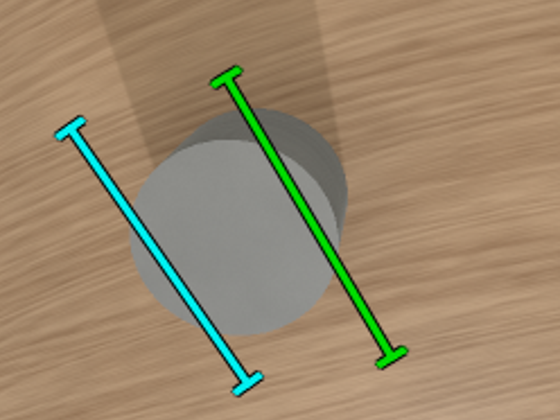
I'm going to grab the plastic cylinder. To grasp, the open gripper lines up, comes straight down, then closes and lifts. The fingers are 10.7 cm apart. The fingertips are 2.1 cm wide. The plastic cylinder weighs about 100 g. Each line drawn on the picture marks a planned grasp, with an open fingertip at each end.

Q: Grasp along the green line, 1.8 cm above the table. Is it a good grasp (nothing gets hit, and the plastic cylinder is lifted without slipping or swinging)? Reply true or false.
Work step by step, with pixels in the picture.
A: Open fingertips: (226, 77) and (391, 357)
Way in: clear.
The fingers overlap it by 2.2 cm from their tips.
Width at the pads: 5.7 cm
Once gripped, the pads press on it about 20° from head-on.
Weight: about 100 g
Center of mass: (244, 217), 1.7 cm horizontally from the middle of where it's gripped
The pads can hold that.
Answer: true
